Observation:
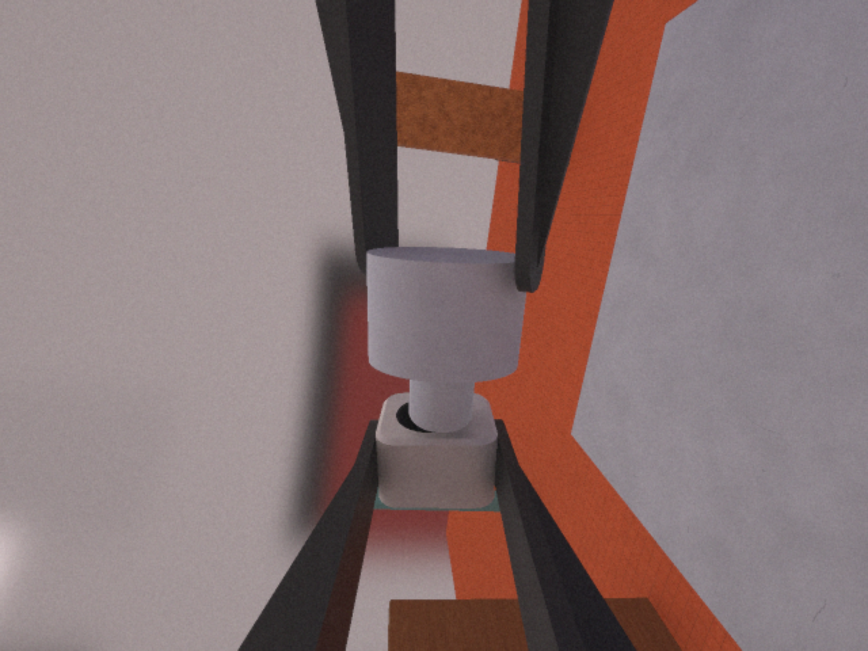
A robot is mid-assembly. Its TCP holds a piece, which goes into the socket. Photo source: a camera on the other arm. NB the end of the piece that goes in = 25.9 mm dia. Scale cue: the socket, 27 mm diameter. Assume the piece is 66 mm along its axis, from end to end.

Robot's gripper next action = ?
Tilt the piece's back end 2° to the left, pivoting on its leading end. Shift the piece 4.7 mm to the left and 6.5 mm further from the camera. Then guide it straight in.
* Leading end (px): [440, 415]
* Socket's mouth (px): [429, 413]
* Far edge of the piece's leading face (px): [439, 399]
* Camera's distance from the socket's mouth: 16.8 cm
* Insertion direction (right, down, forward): [0.00, 0.95, 0.30]
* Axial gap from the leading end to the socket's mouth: 3.3 mm
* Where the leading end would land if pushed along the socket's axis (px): [440, 422]
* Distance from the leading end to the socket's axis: 8.1 mm
